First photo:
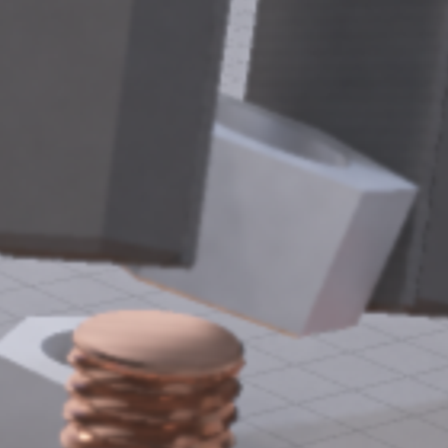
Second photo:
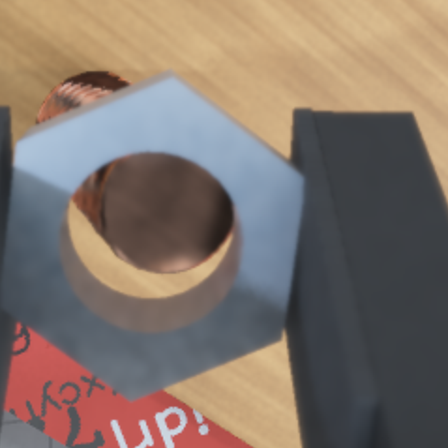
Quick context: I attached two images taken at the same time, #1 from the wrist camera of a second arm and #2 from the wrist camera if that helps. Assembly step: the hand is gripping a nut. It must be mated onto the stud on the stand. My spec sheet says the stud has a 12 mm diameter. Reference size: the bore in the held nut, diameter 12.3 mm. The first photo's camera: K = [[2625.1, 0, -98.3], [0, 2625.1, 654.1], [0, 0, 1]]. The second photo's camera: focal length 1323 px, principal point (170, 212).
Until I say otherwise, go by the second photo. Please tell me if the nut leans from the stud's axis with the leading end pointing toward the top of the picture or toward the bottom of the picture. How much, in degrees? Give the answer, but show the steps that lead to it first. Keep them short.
Leading end at (151, 217)
10 mm back along its center line: (151, 242)
If it were straight, that would be at (191, 258)
The difference has a component of 17.6 px toward the top of the picture
At about 14.18 px/mm, that's 17.6 / 14.18 = 1.2 mm
Its back end leans asin(1.2 / 10) = 7° that way, so its leading end points toward the bottom of the picture
Answer: 7 degrees down

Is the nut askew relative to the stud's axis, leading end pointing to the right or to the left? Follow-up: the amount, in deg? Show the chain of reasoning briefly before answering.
Leading end at (151, 217)
10 mm back along its center line: (151, 242)
If it were straight, that would be at (191, 258)
The difference has a component of 38.3 px to the left
At about 14.38 px/mm, that's 38.3 / 14.38 = 2.7 mm
Its back end leans asin(2.7 / 10) = 16° that way, so its leading end points to the right
Answer: 16 degrees right

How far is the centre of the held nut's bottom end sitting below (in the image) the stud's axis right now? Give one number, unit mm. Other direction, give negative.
-0.5

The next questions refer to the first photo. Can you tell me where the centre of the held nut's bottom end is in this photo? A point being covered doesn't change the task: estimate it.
(202, 273)

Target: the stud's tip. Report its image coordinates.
(159, 337)

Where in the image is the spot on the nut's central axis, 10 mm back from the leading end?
(261, 132)

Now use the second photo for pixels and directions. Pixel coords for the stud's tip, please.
(172, 205)

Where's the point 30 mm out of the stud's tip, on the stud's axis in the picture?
(321, 346)

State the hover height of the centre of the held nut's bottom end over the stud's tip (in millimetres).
4.2

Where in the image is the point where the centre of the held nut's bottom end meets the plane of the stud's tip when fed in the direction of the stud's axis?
(136, 202)

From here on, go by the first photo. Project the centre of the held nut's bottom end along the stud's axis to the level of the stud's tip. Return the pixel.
(195, 332)
